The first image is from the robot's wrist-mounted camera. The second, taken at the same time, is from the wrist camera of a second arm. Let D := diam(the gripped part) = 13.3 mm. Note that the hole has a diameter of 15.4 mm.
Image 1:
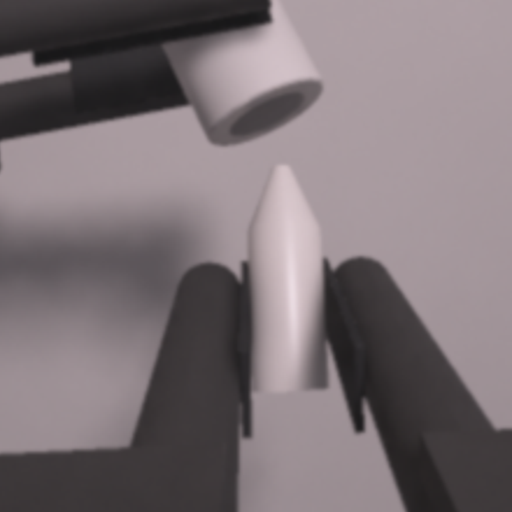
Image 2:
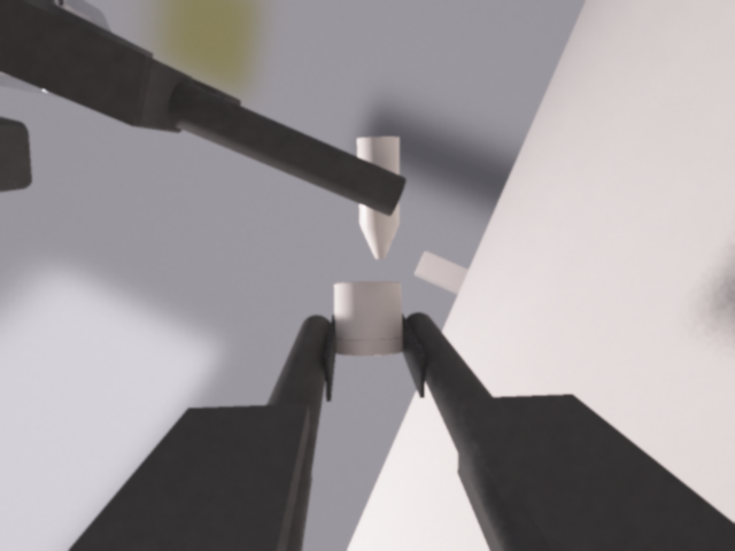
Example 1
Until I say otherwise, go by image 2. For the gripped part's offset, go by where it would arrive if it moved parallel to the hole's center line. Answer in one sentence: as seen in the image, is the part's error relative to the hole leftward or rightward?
Its error is rightward.

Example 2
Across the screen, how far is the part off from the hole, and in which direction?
4.8 mm to the right

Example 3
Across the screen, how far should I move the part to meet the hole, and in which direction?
4.8 mm to the left

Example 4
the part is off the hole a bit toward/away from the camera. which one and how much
toward, 1.3 mm

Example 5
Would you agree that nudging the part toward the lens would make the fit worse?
Yes

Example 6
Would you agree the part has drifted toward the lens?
Yes

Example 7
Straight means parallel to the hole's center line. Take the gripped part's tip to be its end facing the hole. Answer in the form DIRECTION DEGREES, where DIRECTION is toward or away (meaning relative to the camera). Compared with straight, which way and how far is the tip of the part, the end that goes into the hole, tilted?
away 23.4

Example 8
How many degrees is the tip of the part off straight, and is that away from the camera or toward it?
23.4°, away from the camera
